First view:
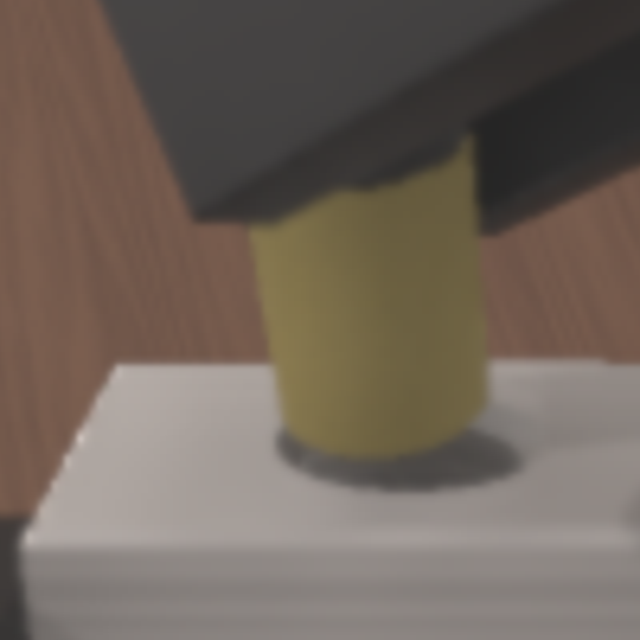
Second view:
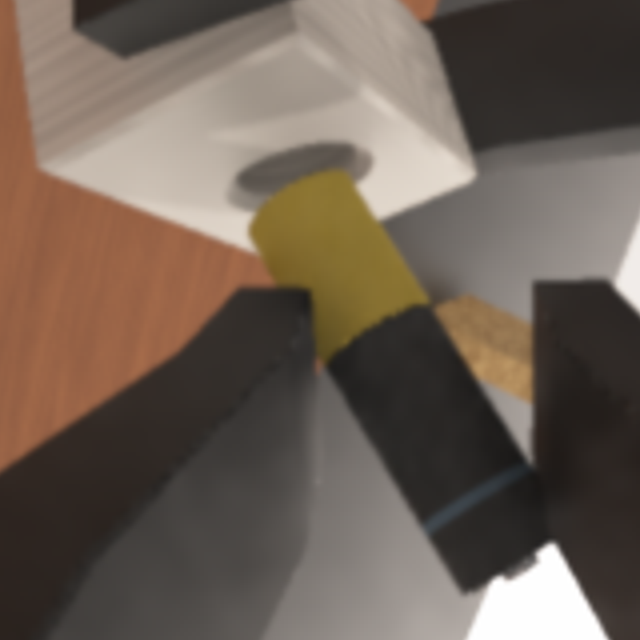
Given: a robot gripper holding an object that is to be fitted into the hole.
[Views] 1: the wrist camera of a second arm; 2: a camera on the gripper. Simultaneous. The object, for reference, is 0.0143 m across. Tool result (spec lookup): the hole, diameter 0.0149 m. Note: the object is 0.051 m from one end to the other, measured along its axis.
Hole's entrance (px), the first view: (411, 438)
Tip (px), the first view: (385, 399)
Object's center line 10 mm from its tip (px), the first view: (369, 272)
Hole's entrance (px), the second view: (299, 179)
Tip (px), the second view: (297, 204)
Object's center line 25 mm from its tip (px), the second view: (403, 378)
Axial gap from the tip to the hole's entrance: 2.1 mm
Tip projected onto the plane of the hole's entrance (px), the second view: (293, 188)
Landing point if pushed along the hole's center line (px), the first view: (385, 428)

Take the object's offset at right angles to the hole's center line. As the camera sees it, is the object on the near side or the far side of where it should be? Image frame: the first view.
the far side

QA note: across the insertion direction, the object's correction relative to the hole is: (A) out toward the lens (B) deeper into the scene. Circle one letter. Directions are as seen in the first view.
A

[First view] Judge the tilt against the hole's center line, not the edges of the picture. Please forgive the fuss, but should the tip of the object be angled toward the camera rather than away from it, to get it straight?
Yes

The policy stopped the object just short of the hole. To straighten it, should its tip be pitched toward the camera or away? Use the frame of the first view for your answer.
Its tip should be pitched toward the camera.
